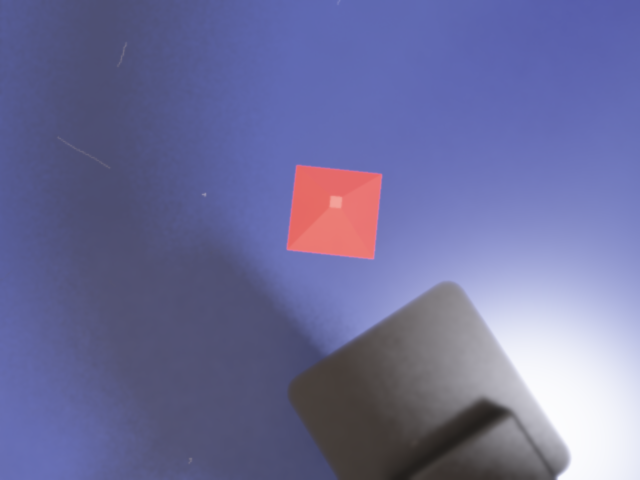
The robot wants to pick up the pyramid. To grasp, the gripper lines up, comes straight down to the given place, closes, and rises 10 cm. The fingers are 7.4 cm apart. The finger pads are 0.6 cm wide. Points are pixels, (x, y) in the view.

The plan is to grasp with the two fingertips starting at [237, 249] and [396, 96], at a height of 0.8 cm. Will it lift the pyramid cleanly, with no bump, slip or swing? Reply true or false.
false
